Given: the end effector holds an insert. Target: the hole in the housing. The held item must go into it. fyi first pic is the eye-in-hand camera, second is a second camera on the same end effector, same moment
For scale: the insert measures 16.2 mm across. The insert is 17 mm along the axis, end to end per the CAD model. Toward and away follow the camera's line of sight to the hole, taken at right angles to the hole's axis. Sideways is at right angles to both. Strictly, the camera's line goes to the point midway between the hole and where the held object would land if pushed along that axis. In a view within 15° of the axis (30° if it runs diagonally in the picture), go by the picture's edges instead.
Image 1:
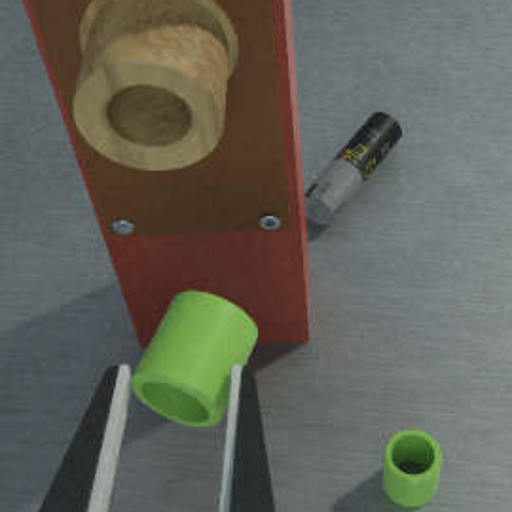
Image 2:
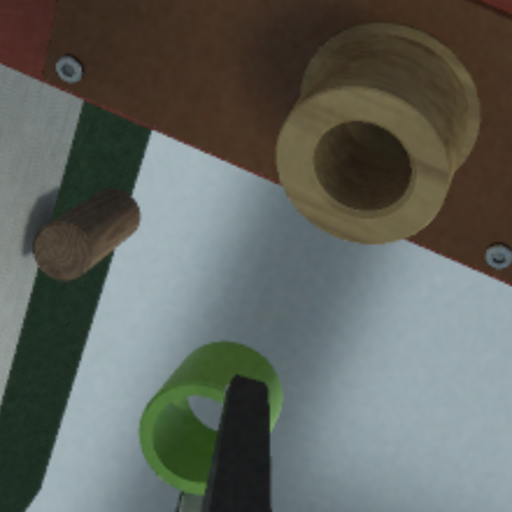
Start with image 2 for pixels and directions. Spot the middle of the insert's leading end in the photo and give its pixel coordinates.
(227, 394)

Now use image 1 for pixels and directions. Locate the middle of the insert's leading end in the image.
(215, 319)

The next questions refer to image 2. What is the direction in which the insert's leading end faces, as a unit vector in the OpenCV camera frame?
[0.10, -0.25, 0.96]

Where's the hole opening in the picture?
(360, 169)

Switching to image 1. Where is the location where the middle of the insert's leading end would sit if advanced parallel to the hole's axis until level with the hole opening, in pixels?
(227, 132)

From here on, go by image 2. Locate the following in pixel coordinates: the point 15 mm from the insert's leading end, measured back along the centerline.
(201, 433)

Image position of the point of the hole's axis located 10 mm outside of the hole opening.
(347, 198)

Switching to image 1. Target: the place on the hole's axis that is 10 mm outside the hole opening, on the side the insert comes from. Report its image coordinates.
(143, 155)

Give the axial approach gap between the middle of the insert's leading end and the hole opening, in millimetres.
47 mm

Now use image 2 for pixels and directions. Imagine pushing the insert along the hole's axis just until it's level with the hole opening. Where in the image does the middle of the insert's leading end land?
(311, 229)

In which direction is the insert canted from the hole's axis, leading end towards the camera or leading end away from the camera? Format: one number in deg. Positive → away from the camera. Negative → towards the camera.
20

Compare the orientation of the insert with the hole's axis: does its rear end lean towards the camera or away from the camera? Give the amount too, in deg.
towards, 20°

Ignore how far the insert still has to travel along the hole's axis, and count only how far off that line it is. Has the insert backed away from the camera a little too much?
Yes

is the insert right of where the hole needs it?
no

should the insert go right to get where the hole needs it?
yes

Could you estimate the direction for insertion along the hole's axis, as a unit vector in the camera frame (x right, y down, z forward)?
[0.21, -0.55, 0.81]

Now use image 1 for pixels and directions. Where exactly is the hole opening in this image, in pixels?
(148, 120)

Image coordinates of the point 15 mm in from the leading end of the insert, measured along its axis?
(179, 392)

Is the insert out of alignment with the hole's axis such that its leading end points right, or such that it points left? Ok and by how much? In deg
right, 19°
